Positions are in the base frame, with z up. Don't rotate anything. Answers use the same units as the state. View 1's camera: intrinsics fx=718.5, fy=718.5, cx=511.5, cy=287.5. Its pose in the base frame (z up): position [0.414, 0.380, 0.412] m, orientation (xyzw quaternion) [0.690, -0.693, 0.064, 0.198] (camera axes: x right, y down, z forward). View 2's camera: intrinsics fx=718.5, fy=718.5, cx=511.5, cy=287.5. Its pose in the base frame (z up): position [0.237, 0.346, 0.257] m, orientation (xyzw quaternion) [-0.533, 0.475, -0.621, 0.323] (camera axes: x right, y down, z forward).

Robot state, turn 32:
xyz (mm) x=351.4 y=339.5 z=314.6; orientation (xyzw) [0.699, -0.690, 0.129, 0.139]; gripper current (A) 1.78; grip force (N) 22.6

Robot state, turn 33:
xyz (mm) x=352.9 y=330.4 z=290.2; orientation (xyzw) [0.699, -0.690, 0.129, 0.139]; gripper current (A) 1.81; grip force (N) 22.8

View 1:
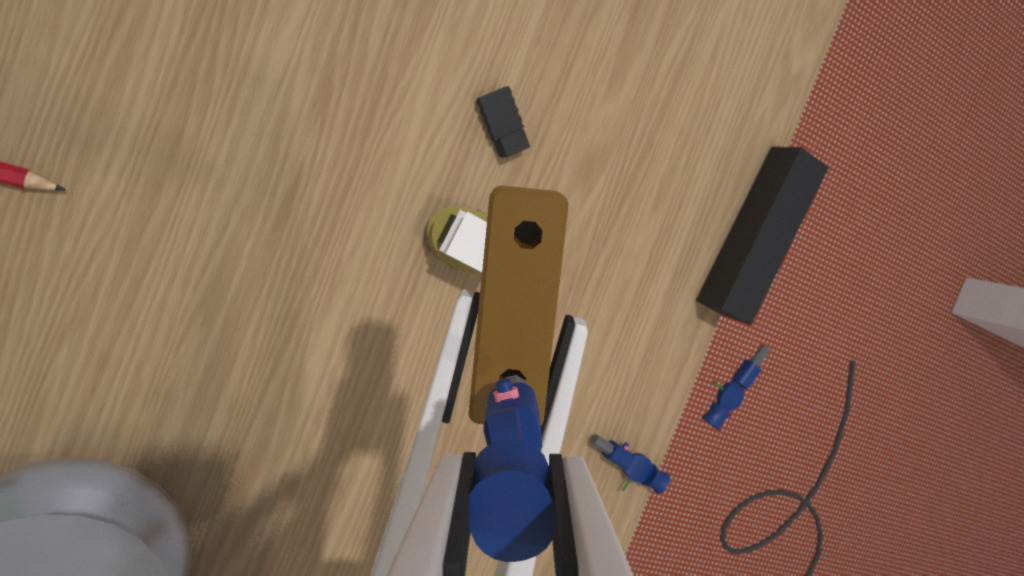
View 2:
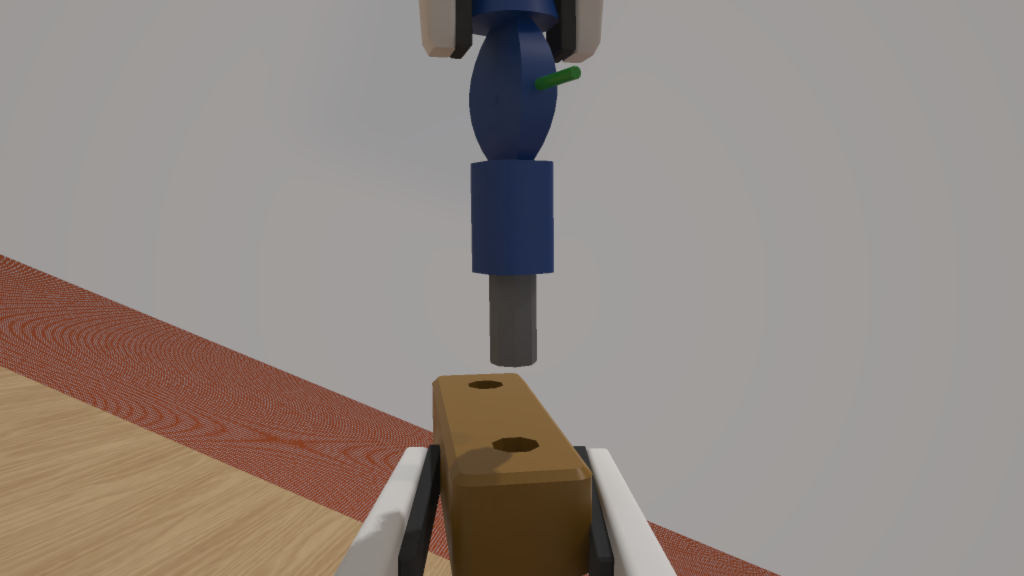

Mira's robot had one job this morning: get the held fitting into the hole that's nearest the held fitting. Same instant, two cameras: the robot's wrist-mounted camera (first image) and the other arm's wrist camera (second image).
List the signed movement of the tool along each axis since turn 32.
x=1.5 y=-9.1 z=-24.4
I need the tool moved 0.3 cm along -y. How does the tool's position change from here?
x=0.0 y=-3.0 z=0.0
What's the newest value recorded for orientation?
[0.699, -0.690, 0.129, 0.139]
